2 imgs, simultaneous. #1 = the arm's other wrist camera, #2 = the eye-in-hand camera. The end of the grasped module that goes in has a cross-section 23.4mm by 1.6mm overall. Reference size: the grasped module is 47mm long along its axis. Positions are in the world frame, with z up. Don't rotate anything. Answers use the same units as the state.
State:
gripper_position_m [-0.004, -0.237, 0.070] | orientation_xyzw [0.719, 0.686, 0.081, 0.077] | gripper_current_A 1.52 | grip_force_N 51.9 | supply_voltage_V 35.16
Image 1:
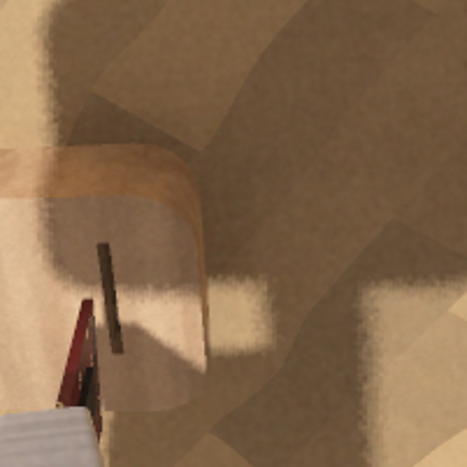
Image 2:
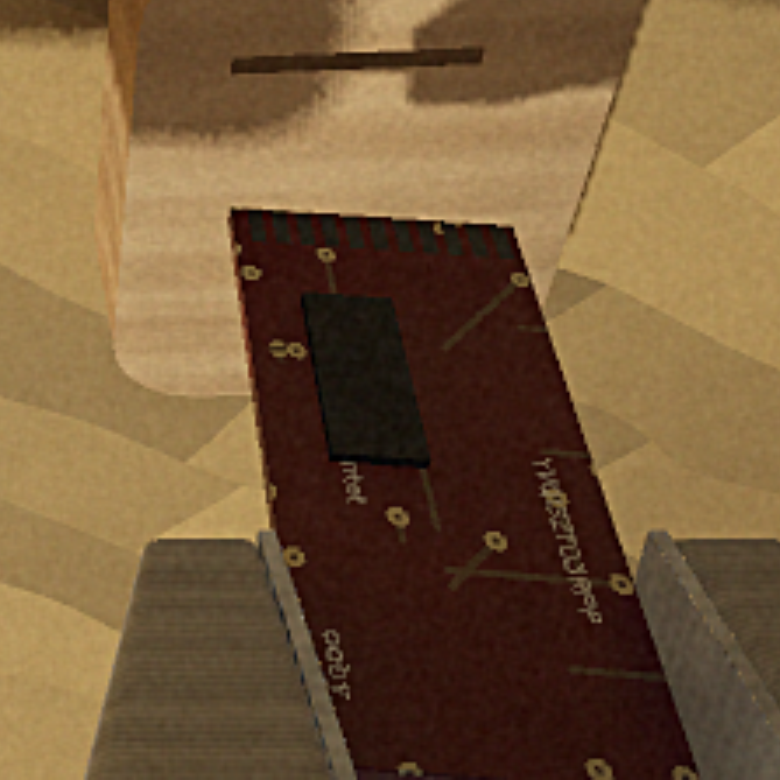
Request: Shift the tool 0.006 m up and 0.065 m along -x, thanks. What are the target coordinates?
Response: [-0.069, -0.237, 0.076]

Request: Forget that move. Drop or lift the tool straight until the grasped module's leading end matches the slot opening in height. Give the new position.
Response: [-0.004, -0.237, 0.049]
